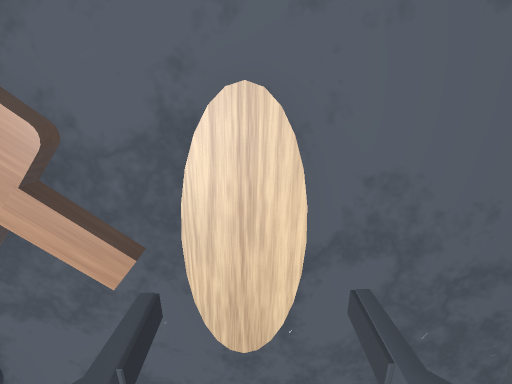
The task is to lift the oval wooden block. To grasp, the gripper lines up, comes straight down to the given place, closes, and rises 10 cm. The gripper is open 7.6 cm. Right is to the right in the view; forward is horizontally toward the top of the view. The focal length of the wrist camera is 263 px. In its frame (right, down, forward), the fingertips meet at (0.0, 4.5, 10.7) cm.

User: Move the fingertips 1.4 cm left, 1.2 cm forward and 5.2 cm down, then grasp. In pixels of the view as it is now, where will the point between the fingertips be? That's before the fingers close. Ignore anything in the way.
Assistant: (229, 220)

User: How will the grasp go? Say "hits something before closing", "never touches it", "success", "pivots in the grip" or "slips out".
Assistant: hits something before closing
